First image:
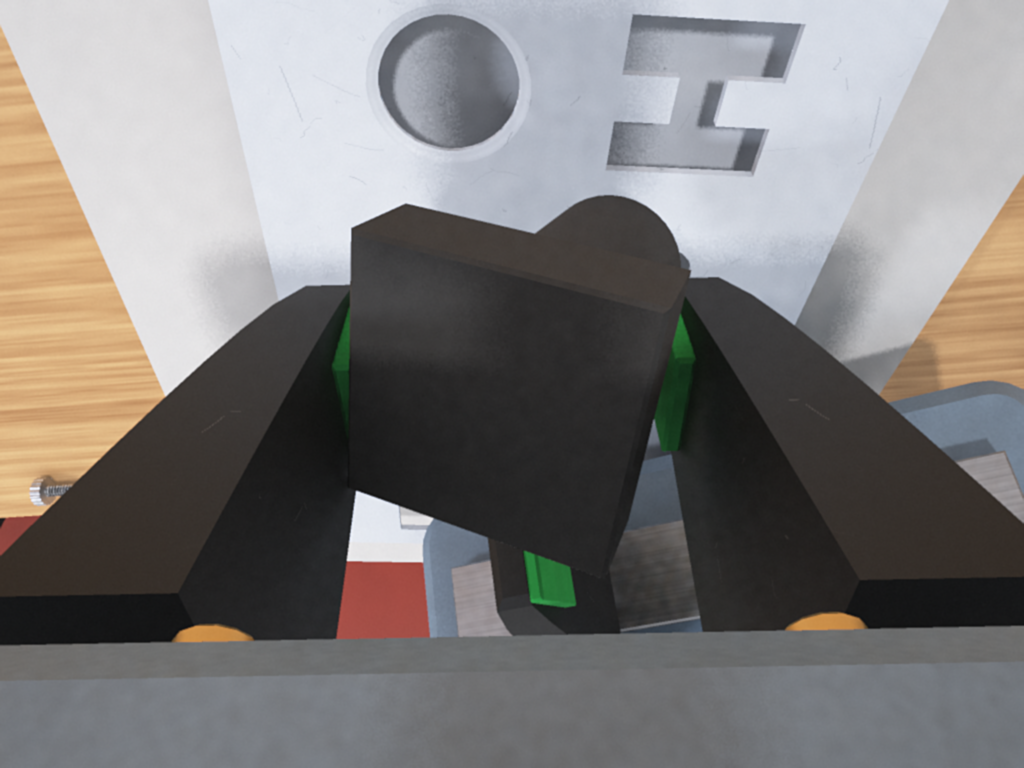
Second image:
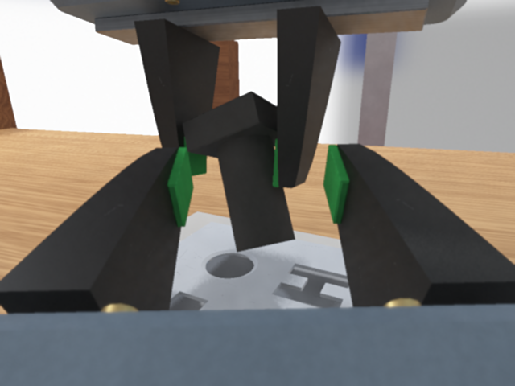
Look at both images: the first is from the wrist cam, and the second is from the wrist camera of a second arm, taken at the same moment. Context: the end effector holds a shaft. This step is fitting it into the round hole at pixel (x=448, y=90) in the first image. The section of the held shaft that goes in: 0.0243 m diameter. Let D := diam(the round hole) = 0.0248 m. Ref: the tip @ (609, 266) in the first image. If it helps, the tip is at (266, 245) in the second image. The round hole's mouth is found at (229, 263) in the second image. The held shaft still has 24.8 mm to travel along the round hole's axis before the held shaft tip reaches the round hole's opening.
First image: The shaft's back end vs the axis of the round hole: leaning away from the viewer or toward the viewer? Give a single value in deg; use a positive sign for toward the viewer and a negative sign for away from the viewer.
23
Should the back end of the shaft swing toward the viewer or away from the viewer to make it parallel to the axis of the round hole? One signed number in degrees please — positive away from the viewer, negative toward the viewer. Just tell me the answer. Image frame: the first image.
23
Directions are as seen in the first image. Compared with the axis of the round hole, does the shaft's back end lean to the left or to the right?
left
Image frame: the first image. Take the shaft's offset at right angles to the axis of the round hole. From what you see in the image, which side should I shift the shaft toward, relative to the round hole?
The left
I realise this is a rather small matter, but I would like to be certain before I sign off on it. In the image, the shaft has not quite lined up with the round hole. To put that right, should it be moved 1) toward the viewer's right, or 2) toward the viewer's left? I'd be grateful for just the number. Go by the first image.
2
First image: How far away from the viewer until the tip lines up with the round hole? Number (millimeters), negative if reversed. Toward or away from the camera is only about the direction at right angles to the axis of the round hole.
-21
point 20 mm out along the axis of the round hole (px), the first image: (443, 151)
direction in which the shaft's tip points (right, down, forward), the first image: [0.36, -0.42, 0.83]
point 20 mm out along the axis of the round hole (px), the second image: (228, 227)
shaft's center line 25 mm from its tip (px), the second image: (253, 186)
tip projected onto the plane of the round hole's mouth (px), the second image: (266, 297)
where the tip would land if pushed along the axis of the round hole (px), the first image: (596, 184)
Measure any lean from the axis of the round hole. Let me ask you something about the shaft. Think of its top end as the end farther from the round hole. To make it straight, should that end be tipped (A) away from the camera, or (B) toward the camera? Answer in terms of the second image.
B
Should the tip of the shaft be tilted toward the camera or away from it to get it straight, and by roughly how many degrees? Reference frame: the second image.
Away from the camera, 28°
